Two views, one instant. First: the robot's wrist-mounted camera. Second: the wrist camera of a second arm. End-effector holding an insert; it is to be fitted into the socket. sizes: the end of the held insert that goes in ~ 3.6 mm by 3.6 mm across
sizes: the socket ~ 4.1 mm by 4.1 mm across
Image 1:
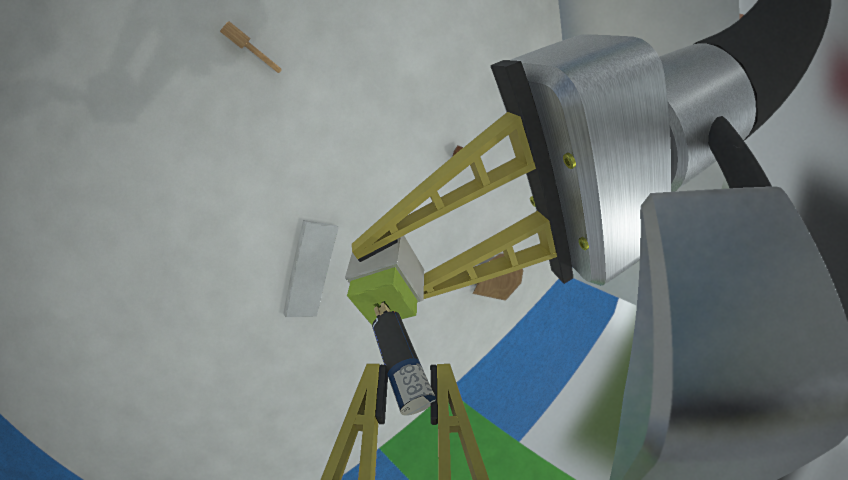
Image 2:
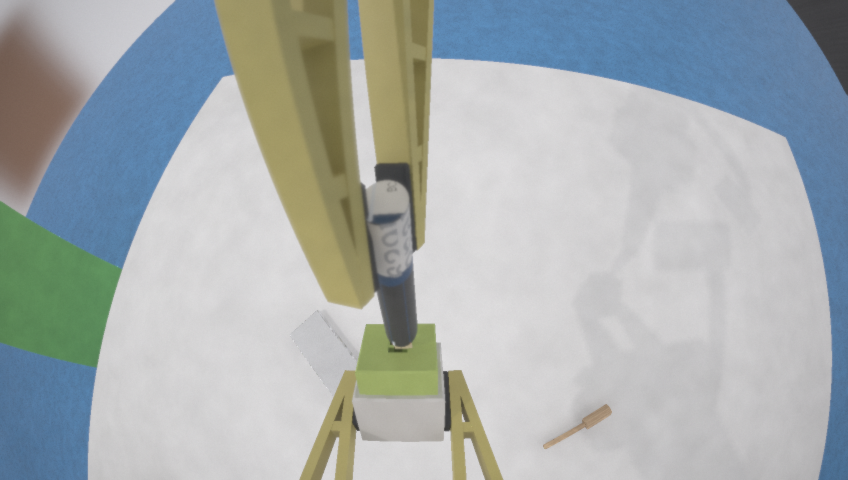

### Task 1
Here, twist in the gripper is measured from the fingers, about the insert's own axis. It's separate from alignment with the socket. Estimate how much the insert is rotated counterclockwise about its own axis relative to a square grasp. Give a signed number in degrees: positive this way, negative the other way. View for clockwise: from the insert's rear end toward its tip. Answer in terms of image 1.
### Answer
+25
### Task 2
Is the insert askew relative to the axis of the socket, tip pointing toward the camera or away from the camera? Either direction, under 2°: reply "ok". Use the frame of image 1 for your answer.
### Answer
Away
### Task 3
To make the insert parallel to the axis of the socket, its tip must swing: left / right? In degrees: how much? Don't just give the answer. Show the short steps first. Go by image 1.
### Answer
Tip at (381, 308)
30 mm back along its center line: (409, 383)
If it were straight, that would be at (369, 395)
The difference has a component of 37.1 px right
At about 4.01 px/mm, that's 37.1 / 4.01 = 9.3 mm
Its rear end leans asin(9.3 / 30) = 18° that way, so its tip points left
So: Right, 18°
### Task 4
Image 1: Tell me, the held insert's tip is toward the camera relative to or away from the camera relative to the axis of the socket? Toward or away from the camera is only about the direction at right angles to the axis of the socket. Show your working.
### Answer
Image 1: tip at (381, 308), socket at (381, 307)
Image 2: tip at (403, 341), socket at (398, 345)
Let g be the gap along the axis, d the offset away from image 1's camera, and s the offset to the right in image 1
s ≈ -0.1 mm
In image 1 it looks 0.4 mm out along the axis: 0.76 g + 0.65 d = 0.4
In image 2 it looks 1.2 mm across the axis (right is positive): -0.76 d - 0.65 s = 1.2
Solving: g = 1.8 mm, d = -1.5 mm
So: Toward
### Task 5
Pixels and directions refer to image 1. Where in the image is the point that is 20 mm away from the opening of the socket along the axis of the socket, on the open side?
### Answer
(374, 360)
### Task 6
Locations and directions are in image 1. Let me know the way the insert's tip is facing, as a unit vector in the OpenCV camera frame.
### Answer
[-0.32, -0.46, 0.83]
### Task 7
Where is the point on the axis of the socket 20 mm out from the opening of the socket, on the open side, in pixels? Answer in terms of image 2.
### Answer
(392, 263)
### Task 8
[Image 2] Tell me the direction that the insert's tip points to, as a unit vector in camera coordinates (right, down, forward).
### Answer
[0.02, 0.71, 0.70]
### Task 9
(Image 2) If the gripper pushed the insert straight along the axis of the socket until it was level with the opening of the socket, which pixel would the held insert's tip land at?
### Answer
(404, 347)
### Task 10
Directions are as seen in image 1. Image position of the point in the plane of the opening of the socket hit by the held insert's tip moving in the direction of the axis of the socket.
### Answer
(382, 304)
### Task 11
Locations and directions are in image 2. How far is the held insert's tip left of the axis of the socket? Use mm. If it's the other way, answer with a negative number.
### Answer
-1.2
